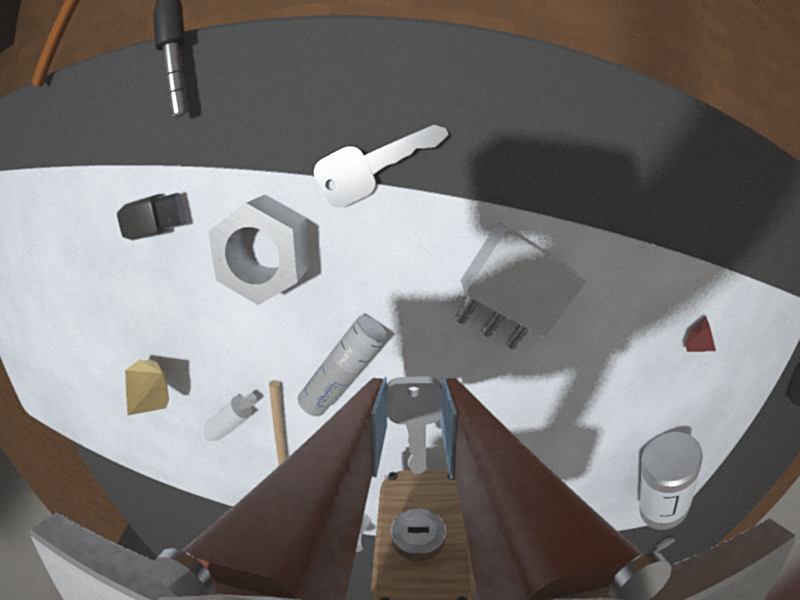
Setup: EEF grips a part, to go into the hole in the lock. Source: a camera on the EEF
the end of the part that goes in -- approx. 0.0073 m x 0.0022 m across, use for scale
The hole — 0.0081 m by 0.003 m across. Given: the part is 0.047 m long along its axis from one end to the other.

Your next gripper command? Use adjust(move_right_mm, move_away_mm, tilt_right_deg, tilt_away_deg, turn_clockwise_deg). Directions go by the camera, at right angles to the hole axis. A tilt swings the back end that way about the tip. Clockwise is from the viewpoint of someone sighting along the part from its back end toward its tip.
adjust(0.7, -20.8, 1, 0, 0)
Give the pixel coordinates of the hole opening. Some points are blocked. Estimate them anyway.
x=418, y=530
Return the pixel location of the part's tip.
x=416, y=471
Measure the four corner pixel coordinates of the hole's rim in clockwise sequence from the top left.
x=407, y=526, x=429, y=526, x=429, y=533, x=407, y=533
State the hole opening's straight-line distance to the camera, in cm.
14.5 cm
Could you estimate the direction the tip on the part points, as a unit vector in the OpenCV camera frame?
[0.04, 0.91, 0.41]
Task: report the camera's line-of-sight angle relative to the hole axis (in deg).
28°
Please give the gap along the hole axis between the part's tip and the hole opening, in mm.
10.9 mm
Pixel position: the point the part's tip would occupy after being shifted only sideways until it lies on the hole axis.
x=418, y=516
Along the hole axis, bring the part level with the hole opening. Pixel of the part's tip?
x=416, y=487
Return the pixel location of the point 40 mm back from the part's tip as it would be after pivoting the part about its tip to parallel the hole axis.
x=416, y=396
